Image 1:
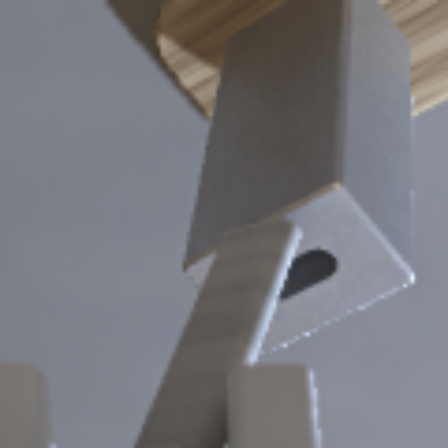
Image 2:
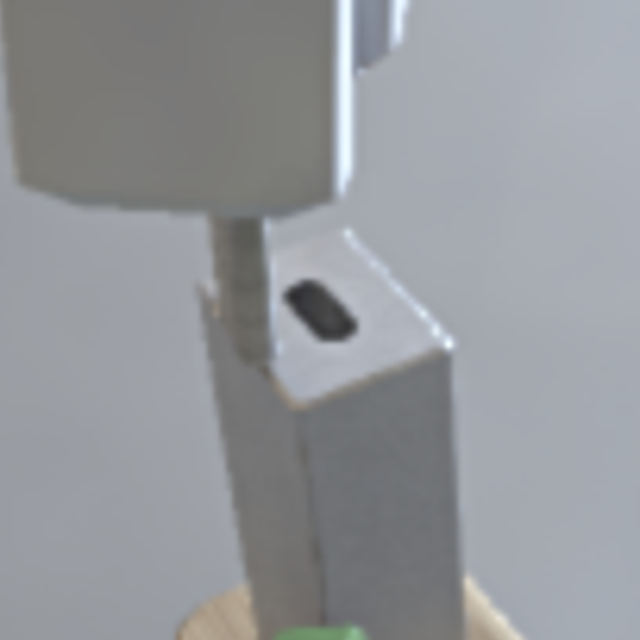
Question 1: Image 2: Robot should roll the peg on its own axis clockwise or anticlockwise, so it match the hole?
anticlockwise

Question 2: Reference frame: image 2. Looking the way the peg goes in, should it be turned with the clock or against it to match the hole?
Against it

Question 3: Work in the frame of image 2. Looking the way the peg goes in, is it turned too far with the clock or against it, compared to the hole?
With it

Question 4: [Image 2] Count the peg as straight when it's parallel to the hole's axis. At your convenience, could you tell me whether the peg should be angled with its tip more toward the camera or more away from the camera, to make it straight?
Toward

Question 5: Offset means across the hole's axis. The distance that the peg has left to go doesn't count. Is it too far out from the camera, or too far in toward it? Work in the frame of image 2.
Too far in toward the camera, 1.9 mm.

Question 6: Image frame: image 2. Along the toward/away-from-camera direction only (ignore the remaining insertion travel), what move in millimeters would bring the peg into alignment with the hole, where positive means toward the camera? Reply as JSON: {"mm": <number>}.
{"mm": -1.9}

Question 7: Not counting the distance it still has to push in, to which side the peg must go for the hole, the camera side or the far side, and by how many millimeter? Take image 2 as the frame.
To the far side, 1.9 mm.

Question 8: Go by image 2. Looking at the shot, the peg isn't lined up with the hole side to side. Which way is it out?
Left
